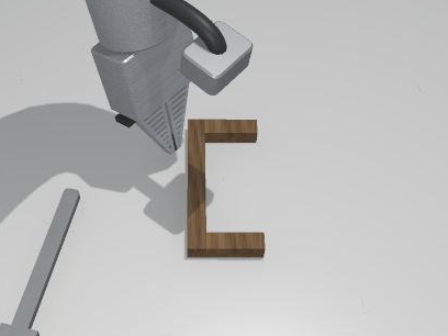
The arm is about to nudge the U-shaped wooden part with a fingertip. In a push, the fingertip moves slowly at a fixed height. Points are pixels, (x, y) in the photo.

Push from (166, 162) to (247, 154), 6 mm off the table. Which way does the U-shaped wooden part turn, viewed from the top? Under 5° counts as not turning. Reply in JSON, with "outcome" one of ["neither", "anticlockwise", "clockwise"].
{"outcome": "clockwise"}
